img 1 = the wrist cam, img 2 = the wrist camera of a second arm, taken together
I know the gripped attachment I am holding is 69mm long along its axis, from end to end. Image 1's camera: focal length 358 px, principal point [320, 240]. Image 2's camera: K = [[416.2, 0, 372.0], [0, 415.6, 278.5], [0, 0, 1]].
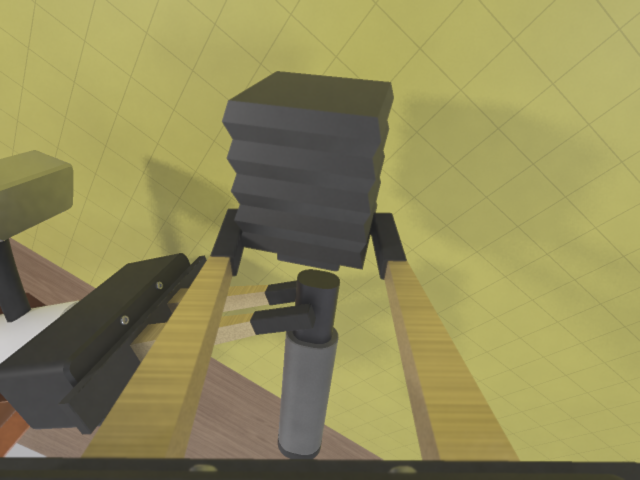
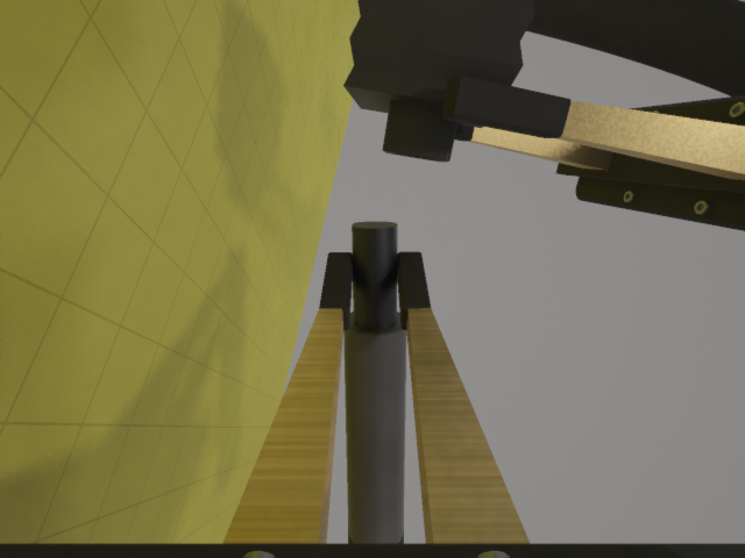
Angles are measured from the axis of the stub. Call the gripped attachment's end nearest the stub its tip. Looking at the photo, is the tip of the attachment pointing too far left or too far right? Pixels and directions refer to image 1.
It's pointing too far right.
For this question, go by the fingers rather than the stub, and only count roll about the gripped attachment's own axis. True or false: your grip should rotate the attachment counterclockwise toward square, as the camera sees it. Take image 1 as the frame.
True
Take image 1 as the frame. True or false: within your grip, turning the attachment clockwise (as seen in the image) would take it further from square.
True
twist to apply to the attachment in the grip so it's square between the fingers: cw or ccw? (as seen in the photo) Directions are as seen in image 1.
ccw
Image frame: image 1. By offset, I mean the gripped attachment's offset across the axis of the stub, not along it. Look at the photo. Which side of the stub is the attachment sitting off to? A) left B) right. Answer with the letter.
A
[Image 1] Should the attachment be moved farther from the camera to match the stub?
Yes
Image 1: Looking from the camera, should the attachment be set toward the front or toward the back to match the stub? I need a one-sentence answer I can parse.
It should be set toward the back.
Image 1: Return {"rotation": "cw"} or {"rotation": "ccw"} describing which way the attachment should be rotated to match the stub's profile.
{"rotation": "ccw"}
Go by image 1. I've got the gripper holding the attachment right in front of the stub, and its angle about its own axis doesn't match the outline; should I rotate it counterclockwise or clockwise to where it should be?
Rotate it 4° counterclockwise.
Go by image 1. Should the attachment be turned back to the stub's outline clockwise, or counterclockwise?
counterclockwise
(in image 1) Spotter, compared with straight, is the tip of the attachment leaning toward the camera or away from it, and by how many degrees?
Away from the camera, 9°
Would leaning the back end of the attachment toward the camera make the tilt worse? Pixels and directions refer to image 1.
Yes
